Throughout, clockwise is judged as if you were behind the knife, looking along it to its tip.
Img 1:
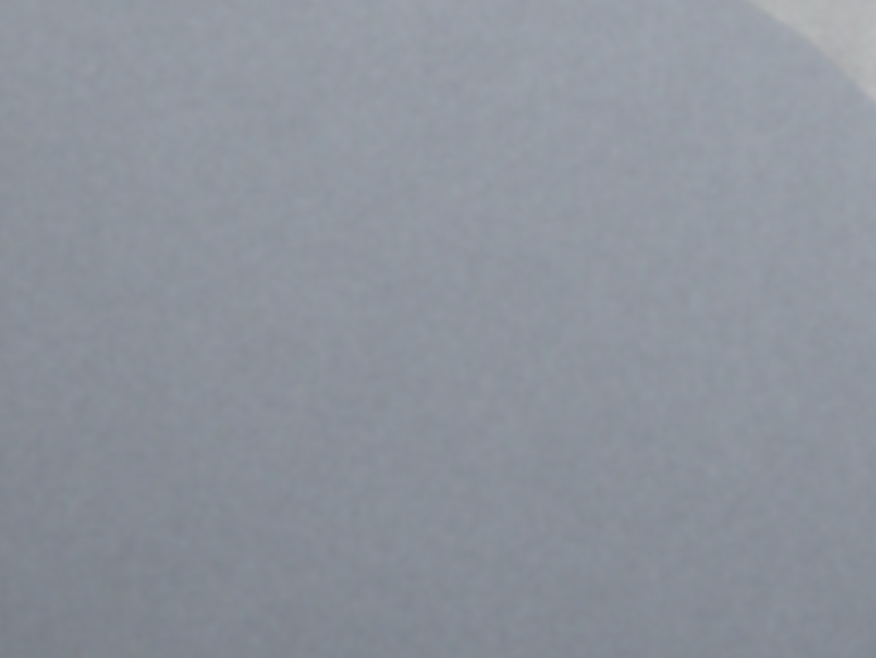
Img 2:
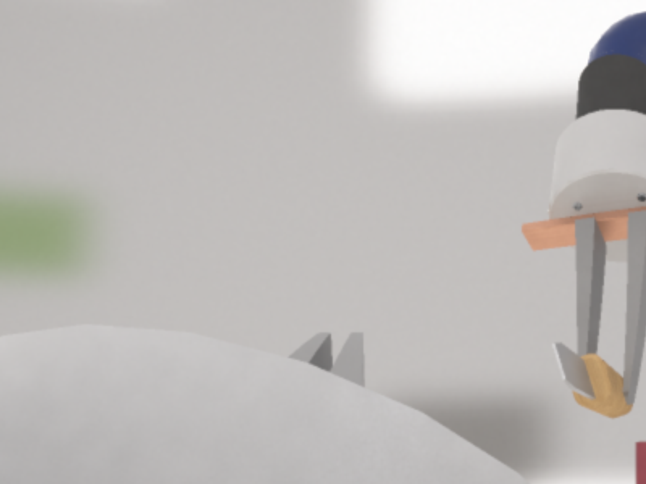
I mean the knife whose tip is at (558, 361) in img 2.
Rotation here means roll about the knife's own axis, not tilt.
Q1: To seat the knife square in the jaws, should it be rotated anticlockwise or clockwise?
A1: Anticlockwise
